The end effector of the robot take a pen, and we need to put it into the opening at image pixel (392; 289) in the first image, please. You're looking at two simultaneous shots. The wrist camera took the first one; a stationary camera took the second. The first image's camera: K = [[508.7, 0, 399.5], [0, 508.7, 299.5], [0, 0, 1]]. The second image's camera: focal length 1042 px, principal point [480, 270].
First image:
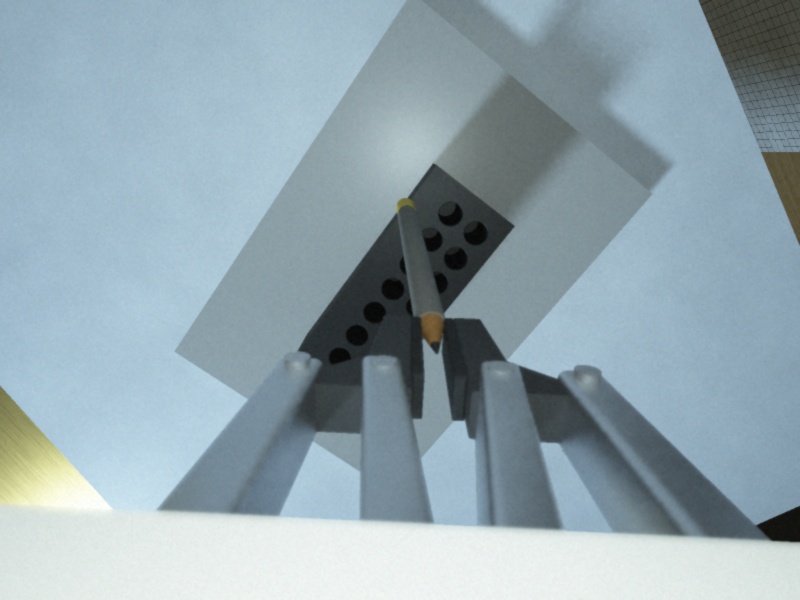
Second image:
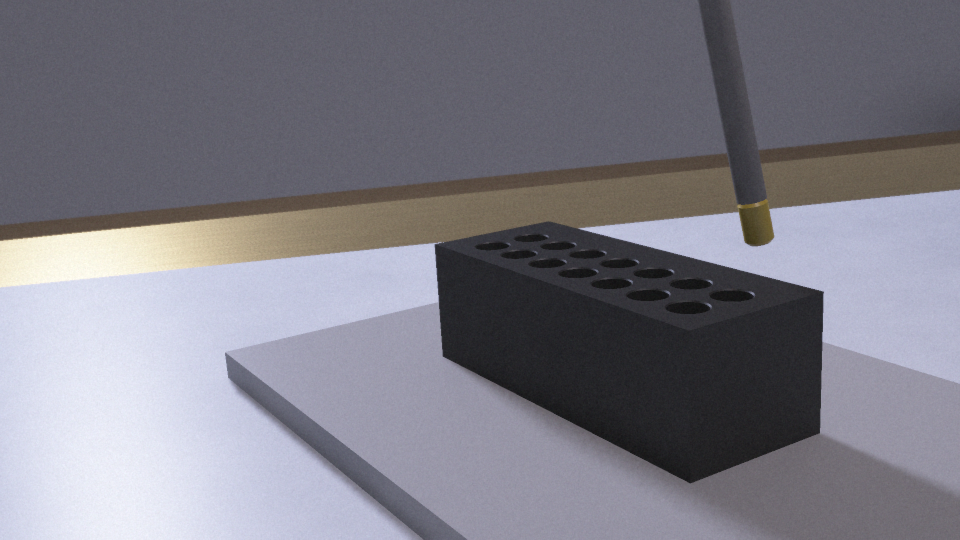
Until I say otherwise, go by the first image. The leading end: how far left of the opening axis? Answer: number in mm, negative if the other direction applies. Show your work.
Leading end at [405, 206], opening at [392, 289]
Gap along the axis ≈ 8.6 mm
Pushed straight in, it lands at [405, 204]
Its miss has a component of 12.4 px right
Scale that way ≈ 2.16 px/mm
Offset = 12.4 / 2.16 = 5.7 mm
Final answer: -5.7
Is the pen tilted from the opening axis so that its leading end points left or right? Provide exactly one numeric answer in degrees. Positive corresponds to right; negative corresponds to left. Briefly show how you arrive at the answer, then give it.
Leading end at [405, 206]
50 mm back along its center line: [413, 246]
If it were straight, that would be at [403, 221]
The difference has a component of 10.6 px right
At about 2.91 px/mm, that's 10.6 / 2.91 = 3.6 mm
Its rear end leans asin(3.6 / 50) = 4° that way, so its leading end points left
Final answer: -4
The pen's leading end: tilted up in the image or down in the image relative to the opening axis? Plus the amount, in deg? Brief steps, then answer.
Leading end at [405, 206]
50 mm back along its center line: [413, 246]
If it were straight, that would be at [403, 221]
The difference has a component of 25.4 px down in the image
At about 2.9 px/mm, that's 25.4 / 2.9 = 8.8 mm
Its rear end leans asin(8.8 / 50) = 10° that way, so its leading end points up in the image
Final answer: up, 10°
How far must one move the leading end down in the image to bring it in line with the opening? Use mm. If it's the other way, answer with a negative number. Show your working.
Leading end at [405, 206], opening at [392, 289]
Gap along the axis ≈ 8.6 mm
Pushed straight in, it lands at [405, 204]
Its miss has a component of 85.0 px up in the image
Scale that way ≈ 2.14 px/mm
Offset = 85.0 / 2.14 = 39.7 mm
Final answer: 39.7
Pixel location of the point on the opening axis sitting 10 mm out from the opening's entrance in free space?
[392, 294]
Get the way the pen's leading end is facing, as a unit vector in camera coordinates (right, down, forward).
[-0.05, -0.45, 0.89]
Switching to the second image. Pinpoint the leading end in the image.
[760, 242]
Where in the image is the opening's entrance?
[619, 262]
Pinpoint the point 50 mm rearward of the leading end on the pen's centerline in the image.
[724, 56]
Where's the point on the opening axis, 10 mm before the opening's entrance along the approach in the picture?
[618, 228]
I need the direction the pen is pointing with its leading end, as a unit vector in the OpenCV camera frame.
[0.25, 0.93, 0.25]
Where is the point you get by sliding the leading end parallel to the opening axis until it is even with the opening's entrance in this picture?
[759, 273]
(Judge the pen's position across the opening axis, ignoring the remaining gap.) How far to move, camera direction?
12.9 mm away from the camera.
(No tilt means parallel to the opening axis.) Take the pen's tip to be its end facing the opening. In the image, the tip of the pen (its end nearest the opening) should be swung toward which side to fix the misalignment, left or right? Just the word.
left
